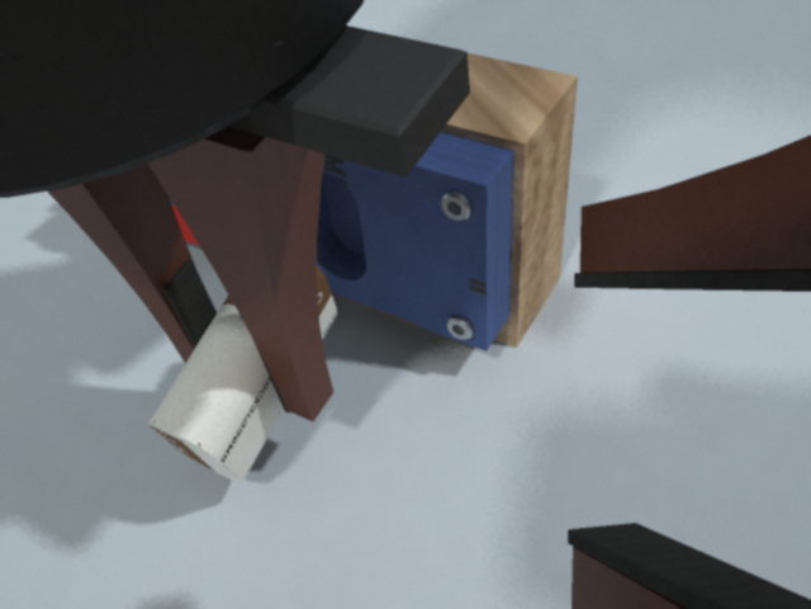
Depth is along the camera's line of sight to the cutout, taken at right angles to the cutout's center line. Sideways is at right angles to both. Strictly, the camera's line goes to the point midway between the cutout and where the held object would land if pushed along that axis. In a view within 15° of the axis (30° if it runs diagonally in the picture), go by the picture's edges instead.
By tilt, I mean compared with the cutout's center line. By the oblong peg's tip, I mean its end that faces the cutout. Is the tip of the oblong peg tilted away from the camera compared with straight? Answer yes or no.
no
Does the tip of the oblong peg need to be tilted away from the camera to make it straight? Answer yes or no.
yes
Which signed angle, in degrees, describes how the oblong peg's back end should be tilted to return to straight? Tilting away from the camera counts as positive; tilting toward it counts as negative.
-14°
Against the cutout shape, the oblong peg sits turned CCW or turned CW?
CW
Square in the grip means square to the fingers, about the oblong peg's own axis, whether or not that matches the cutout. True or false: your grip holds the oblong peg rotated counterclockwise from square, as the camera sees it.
False
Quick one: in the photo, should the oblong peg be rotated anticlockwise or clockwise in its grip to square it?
It should be rotated anticlockwise in its grip.
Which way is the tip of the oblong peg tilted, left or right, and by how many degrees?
Left, 11 degrees
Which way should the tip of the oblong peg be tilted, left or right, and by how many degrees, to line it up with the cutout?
Right, 11 degrees
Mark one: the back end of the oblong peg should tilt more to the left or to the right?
left
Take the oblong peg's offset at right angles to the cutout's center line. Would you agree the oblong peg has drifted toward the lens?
Yes
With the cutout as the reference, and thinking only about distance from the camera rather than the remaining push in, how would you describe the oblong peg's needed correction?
Further from the camera
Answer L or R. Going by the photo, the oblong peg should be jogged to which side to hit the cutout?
L
